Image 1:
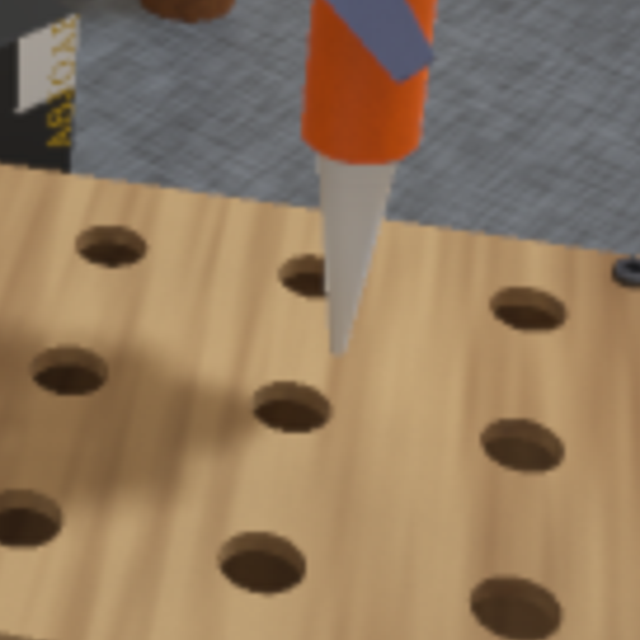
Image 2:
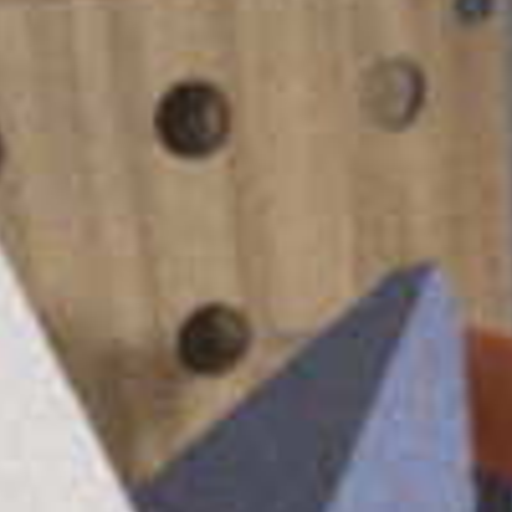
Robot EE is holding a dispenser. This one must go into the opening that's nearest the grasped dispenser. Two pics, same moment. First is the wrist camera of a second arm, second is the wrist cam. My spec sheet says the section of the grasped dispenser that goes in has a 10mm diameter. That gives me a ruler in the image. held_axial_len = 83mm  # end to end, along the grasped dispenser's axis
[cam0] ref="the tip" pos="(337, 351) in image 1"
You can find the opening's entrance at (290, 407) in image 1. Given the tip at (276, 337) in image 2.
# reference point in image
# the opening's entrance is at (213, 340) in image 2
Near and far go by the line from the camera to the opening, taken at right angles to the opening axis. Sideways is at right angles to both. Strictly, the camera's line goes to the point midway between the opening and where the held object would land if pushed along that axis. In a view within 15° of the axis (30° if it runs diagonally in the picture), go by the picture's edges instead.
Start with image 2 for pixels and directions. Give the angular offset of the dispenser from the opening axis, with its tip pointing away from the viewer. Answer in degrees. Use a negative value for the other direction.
5
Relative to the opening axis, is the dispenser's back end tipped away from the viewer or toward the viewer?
toward
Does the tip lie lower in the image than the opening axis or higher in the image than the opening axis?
higher
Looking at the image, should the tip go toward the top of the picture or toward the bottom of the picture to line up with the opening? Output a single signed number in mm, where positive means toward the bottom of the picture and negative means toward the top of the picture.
4.0
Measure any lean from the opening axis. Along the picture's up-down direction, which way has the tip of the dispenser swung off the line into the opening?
Downward
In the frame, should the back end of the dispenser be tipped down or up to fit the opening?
down
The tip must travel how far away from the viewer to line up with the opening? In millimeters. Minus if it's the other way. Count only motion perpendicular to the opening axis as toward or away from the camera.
-3.1
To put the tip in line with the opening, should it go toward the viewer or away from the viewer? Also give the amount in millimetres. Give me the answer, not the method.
toward, 3.1 mm
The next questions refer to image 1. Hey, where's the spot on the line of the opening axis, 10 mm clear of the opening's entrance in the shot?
(298, 346)
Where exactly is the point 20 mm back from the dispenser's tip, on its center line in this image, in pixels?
(351, 212)
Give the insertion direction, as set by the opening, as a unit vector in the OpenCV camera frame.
[0.00, 0.82, 0.58]
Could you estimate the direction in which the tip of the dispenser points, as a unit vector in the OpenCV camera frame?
[0.01, 0.88, 0.48]
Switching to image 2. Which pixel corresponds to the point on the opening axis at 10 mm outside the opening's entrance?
(246, 357)
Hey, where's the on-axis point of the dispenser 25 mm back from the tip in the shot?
(363, 363)
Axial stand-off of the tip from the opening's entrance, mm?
9.1 mm
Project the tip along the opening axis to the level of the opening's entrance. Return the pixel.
(246, 322)
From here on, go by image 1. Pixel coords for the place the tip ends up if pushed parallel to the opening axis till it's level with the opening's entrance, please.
(329, 406)
